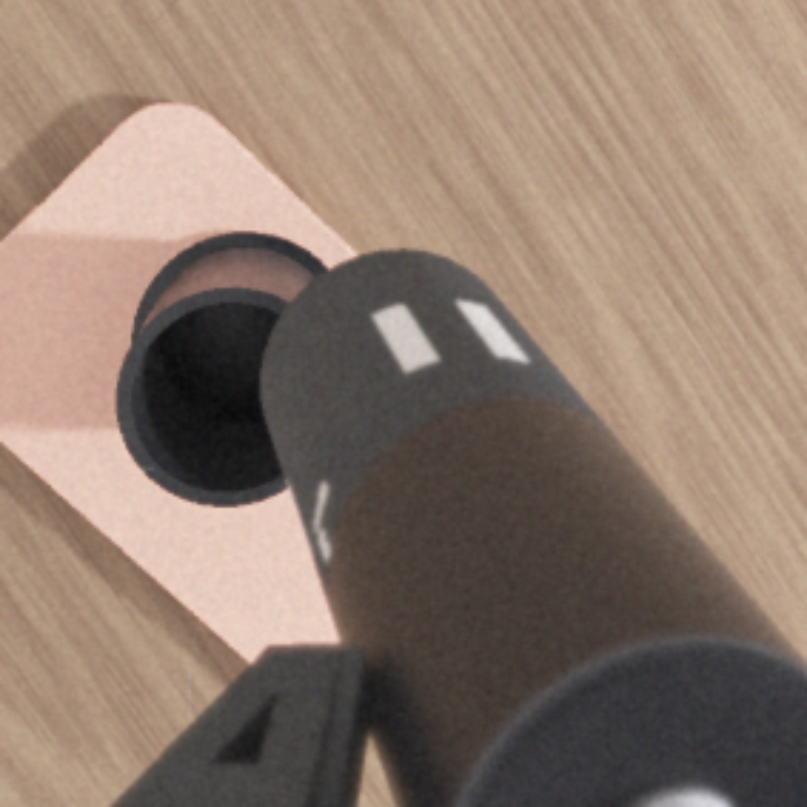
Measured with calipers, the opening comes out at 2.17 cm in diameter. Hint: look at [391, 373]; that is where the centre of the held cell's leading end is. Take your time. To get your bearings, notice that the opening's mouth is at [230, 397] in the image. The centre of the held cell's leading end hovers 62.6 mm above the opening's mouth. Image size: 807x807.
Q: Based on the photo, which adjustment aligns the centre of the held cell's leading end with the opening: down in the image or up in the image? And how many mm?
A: down, 14.0 mm

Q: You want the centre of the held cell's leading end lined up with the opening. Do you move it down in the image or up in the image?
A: down

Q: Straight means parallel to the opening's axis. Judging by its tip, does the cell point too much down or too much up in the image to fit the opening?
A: up

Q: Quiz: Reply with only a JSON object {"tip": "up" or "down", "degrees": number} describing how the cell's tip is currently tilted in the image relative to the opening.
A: {"tip": "up", "degrees": 8}

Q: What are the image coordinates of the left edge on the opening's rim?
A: [131, 401]

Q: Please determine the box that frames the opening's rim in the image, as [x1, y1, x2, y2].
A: [132, 302, 326, 492]

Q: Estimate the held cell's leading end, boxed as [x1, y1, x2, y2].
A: [261, 247, 515, 496]

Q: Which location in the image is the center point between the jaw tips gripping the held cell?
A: [600, 674]

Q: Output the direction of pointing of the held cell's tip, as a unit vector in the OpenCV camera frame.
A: [-0.32, -0.14, 0.94]

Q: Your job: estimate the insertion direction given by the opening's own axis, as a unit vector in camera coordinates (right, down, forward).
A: [-0.19, -0.01, 0.98]

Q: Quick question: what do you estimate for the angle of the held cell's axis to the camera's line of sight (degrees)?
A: 21°

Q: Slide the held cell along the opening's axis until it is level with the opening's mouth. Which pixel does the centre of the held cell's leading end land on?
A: [370, 270]

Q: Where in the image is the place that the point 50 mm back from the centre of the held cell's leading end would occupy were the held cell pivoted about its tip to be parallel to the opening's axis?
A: [425, 546]
